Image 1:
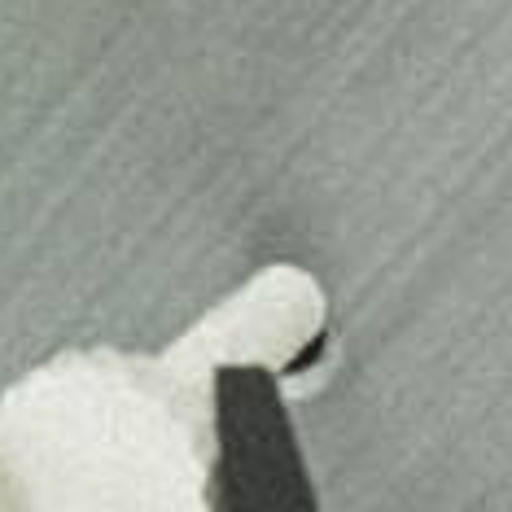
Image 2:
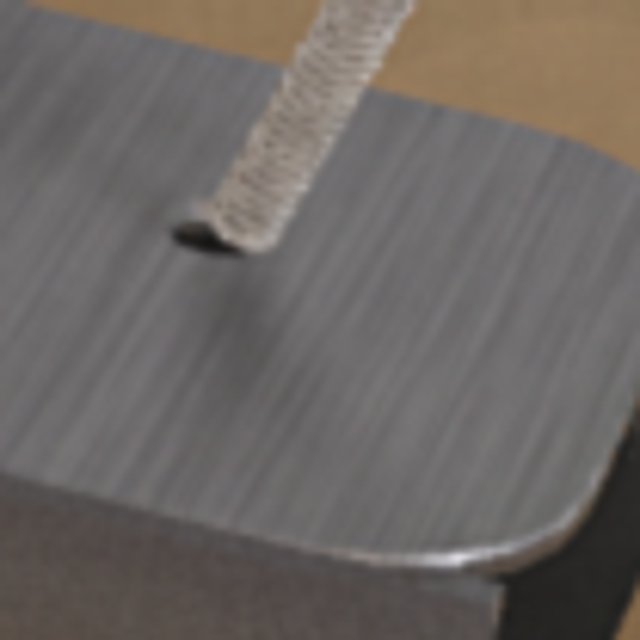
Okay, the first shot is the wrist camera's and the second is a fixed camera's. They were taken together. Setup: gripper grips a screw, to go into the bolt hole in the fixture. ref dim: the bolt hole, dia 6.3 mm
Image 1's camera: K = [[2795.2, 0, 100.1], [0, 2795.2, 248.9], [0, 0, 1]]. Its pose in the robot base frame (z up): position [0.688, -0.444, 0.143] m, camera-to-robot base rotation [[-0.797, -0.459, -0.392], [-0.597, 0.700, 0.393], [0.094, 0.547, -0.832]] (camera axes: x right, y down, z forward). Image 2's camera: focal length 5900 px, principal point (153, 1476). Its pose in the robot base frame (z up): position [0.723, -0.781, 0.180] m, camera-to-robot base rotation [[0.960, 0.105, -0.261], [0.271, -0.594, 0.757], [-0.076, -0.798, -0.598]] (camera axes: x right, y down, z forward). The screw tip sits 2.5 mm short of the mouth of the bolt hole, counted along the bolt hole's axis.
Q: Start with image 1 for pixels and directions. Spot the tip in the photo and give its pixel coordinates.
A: (285, 305)
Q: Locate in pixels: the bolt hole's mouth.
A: (284, 346)
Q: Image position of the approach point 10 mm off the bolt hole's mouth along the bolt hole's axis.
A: (282, 414)
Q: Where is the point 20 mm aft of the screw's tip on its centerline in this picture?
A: (199, 383)
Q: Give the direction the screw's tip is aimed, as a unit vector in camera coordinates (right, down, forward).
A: [0.34, -0.24, 0.91]
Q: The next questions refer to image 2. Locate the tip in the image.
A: (239, 228)
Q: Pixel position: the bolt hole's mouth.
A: (213, 227)
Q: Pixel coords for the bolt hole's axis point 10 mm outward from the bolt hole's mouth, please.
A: (230, 113)
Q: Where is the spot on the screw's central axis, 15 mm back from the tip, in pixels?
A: (325, 78)
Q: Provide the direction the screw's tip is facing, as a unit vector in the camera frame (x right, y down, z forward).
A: [-0.43, 0.63, 0.64]
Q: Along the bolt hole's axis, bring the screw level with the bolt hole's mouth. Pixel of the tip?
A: (235, 256)
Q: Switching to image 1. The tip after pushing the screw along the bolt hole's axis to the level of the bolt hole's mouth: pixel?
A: (285, 289)
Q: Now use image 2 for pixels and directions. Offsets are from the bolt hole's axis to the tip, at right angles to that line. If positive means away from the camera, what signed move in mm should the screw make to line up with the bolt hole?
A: +4 mm
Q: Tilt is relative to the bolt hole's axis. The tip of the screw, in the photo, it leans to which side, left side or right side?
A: left
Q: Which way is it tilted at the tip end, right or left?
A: left
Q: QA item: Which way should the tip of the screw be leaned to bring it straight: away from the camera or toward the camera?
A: The tip should be leaned 3.6° toward the camera.
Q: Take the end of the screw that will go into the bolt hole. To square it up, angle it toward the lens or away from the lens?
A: Toward the lens
